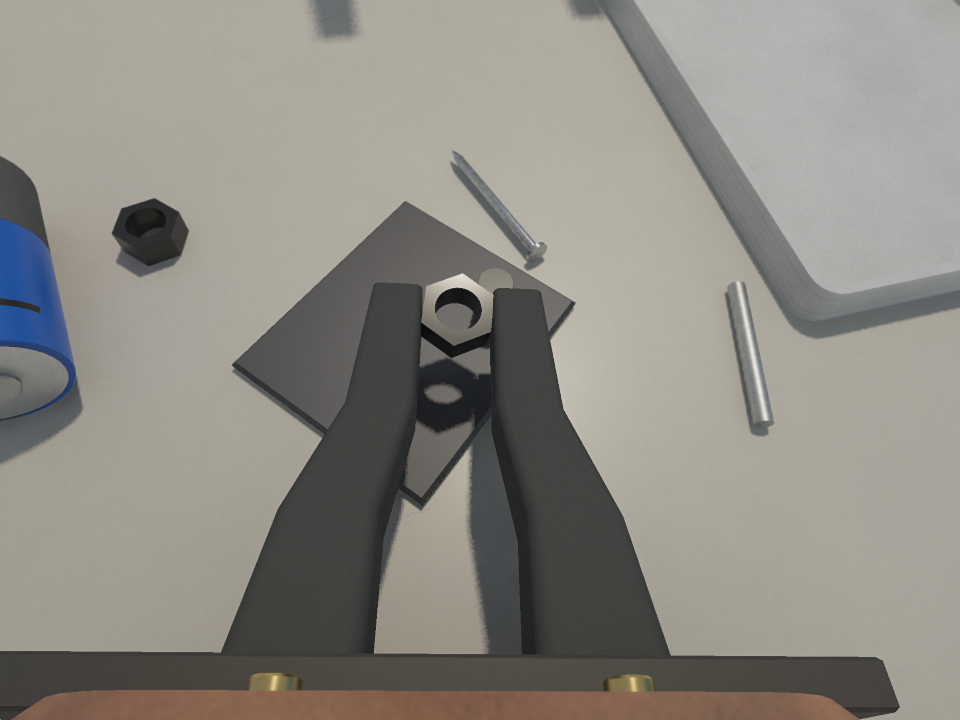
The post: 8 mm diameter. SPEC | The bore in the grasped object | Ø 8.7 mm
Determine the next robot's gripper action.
Tilt the grasped object's tail end 3° left and 8° away from the camera, pivoting on its leading end. Shift the grasped object 7.1 mm right and 12.5 mm away from the camera. Then slide it straight on.
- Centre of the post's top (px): [496, 282]
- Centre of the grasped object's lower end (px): [455, 323]
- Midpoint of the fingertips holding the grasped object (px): [456, 305]
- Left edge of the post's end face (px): [477, 280]
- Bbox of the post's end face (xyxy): [477, 267, 514, 297]
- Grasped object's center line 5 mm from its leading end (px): [457, 312]
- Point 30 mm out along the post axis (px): [513, 174]
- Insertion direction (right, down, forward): [-0.07, 0.47, 0.88]
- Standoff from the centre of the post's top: 2.1 mm
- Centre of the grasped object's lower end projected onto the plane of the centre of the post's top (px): [455, 329]
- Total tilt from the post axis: 9°
